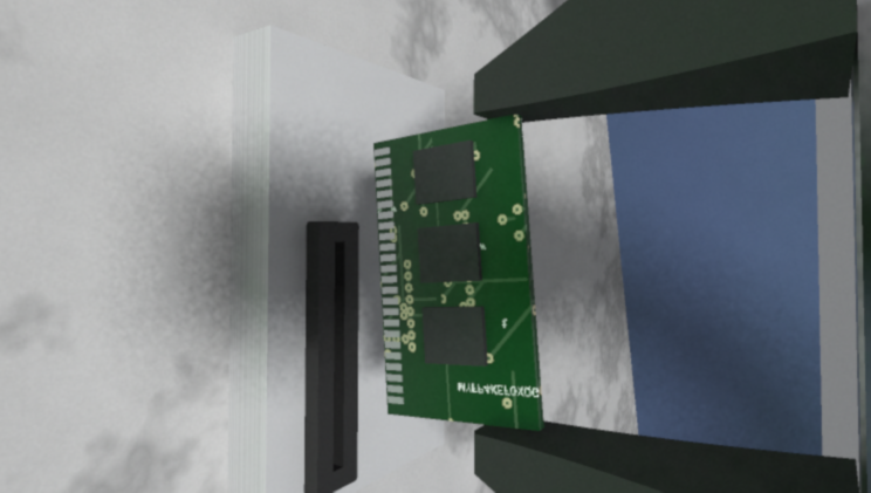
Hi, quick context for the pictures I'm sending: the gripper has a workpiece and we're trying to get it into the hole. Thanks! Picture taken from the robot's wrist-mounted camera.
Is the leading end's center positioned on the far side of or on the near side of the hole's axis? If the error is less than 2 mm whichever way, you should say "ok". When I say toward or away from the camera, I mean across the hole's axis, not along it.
Near side
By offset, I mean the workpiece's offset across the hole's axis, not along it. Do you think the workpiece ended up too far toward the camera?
Yes
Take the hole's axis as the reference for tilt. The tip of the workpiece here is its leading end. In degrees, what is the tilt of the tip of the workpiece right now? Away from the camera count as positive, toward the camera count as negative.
-2.0°
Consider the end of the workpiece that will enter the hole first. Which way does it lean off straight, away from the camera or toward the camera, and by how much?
Toward the camera, 2.0°
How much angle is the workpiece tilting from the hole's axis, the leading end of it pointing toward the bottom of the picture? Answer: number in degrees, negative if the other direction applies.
4.8
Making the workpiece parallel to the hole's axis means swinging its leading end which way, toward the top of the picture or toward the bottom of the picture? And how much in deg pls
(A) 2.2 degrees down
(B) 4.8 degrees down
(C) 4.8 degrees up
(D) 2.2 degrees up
C
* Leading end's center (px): (382, 276)
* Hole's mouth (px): (339, 354)
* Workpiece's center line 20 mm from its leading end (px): (474, 271)
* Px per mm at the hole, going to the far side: 3.2
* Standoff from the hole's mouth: 24.4 mm
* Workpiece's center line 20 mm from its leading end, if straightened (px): (471, 280)
